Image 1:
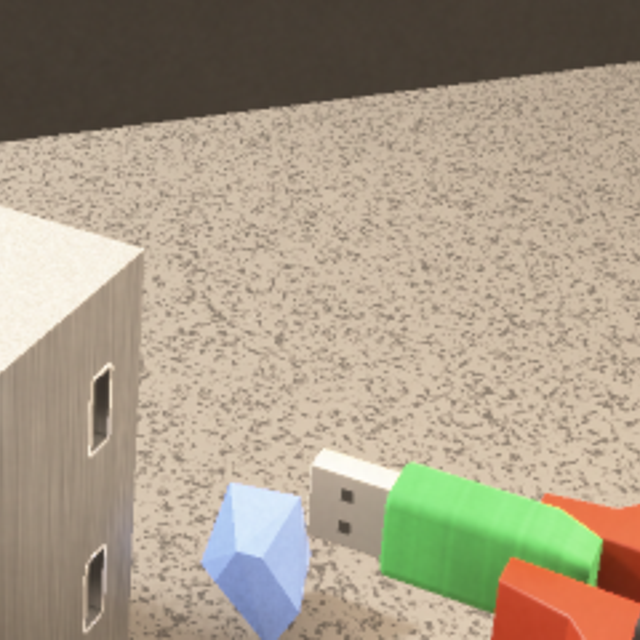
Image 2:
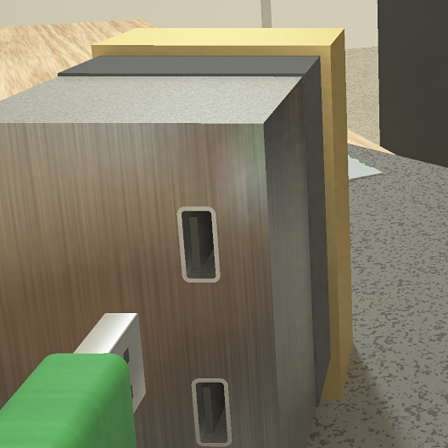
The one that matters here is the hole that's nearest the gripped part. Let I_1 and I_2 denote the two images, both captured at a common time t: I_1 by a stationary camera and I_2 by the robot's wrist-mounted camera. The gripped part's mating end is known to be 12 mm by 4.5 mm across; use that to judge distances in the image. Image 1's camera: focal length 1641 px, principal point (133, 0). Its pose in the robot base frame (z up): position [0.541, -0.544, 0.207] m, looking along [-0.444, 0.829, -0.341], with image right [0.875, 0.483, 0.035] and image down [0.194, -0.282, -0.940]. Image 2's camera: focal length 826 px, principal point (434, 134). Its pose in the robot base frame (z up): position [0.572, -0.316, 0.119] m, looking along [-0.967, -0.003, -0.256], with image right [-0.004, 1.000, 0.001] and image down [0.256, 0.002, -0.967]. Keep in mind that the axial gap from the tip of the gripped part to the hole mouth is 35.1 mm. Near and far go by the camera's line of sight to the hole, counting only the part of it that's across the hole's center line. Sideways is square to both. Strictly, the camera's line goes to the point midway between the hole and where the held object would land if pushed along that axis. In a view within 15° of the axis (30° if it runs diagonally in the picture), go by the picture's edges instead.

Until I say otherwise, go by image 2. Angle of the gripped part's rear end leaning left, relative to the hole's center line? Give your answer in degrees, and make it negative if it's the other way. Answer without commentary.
-1
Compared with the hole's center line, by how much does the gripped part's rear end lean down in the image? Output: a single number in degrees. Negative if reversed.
0
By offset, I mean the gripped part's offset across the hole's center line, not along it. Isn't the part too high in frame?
No
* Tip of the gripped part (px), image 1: (313, 490)
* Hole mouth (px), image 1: (100, 410)
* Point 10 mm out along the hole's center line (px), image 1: (158, 430)
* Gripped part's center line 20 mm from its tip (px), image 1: (449, 535)
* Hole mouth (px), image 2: (198, 245)
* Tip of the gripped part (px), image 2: (125, 353)
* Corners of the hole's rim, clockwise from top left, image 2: (181, 210), (211, 210), (216, 278), (186, 278)
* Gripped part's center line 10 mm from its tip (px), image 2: (97, 395)
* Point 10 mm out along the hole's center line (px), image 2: (181, 268)
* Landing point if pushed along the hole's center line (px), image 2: (199, 250)
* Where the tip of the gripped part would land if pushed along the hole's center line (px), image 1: (100, 415)
